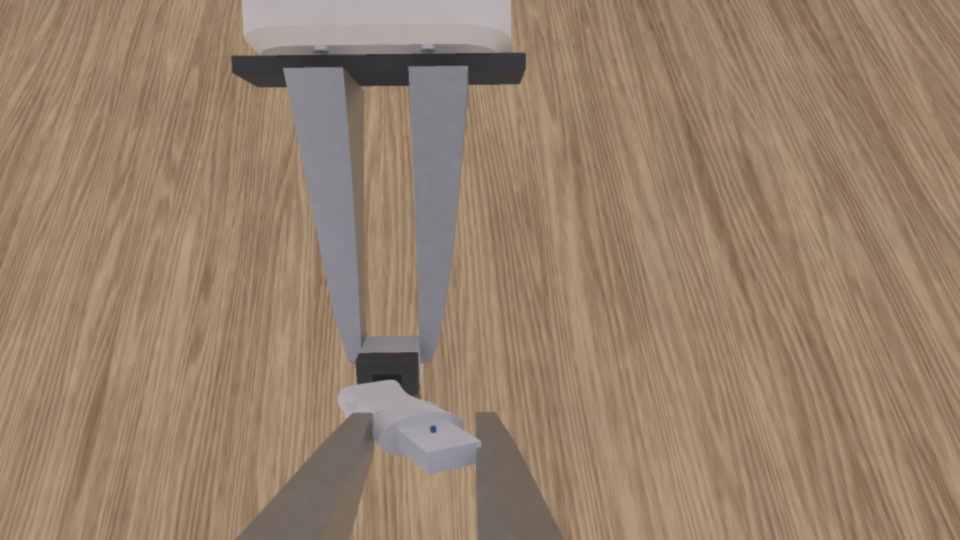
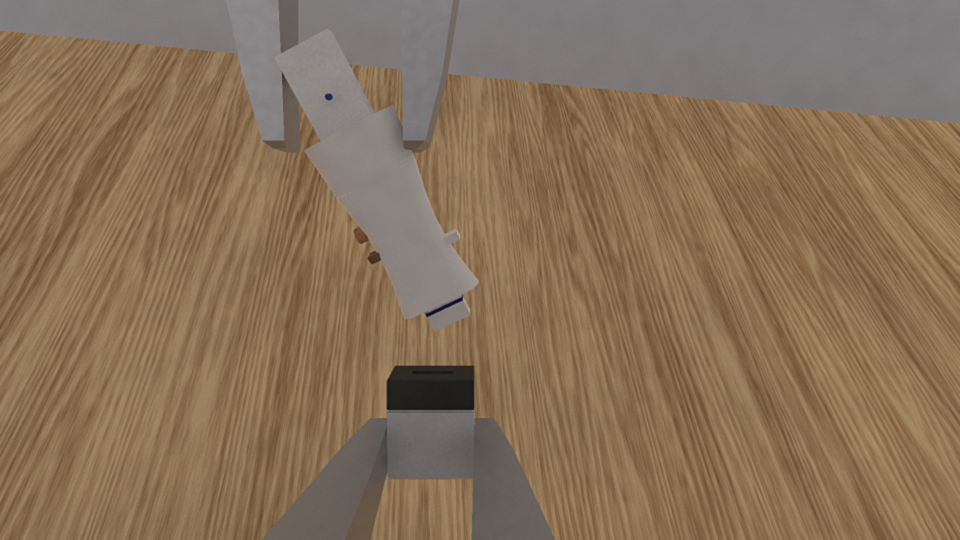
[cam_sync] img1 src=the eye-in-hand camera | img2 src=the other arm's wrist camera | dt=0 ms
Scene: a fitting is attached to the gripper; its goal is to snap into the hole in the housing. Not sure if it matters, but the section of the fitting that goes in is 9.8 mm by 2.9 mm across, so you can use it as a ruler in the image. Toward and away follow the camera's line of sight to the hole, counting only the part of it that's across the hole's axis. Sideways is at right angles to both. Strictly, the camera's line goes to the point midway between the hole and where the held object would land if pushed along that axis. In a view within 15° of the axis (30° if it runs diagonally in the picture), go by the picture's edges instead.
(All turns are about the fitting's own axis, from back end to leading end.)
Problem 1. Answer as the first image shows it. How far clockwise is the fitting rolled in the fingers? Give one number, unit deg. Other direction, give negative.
-3

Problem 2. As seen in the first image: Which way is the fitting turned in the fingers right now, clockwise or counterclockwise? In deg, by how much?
Counterclockwise, 3 degrees

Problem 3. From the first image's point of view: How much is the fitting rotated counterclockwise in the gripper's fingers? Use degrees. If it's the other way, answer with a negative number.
3

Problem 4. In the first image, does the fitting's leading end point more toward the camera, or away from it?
Away
